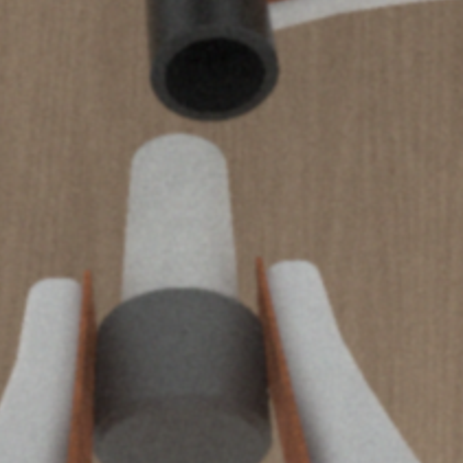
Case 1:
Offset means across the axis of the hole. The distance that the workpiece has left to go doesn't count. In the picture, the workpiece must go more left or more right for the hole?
More right
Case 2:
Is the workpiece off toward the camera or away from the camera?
away from the camera
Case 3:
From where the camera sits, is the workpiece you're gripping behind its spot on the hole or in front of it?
Behind
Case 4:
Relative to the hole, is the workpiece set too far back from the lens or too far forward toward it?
Too far back from the lens, 1 mm.
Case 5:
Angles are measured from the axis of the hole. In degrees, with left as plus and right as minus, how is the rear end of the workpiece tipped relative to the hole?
+3°
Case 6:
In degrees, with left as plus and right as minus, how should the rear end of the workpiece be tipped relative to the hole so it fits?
-3°
